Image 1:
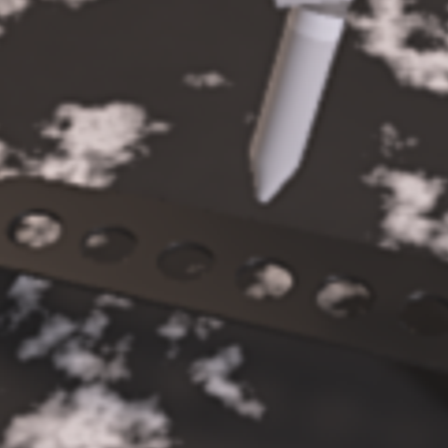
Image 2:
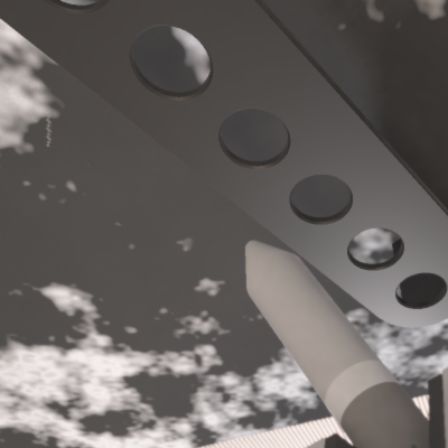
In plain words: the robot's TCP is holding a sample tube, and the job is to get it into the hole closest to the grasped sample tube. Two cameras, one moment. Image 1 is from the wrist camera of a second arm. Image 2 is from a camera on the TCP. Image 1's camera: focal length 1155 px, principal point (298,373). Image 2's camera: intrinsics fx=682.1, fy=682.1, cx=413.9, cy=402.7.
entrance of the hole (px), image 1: (264,278)
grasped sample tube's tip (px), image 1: (262,198)
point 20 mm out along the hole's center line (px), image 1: (262,218)
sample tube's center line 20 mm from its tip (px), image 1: (285,119)
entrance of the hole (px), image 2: (254,139)
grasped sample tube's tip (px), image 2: (252,246)
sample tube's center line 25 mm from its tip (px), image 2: (312,327)
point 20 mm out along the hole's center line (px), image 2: (257,203)
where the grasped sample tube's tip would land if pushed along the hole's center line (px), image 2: (249,151)
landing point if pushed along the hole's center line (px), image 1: (264,286)

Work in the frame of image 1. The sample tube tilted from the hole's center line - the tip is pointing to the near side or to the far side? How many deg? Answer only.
17° to the near side

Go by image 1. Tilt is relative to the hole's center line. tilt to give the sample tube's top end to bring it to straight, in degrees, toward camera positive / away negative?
+17°

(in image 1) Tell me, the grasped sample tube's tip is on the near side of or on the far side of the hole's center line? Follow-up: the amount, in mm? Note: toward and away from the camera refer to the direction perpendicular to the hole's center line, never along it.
3.1 mm to the near side

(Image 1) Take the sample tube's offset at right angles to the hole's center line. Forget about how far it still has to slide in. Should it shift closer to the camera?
No

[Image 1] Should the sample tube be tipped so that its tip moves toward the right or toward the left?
Its tip should move toward the right.

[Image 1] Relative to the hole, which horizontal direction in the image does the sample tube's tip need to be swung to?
Right

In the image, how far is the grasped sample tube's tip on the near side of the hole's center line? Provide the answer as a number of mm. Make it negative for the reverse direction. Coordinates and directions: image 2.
-2.8

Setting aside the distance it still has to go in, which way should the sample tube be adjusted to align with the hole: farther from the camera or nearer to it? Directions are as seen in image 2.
Nearer

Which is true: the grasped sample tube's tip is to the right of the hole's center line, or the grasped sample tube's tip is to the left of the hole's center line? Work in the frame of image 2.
left

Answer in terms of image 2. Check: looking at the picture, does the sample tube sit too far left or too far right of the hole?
Too far left
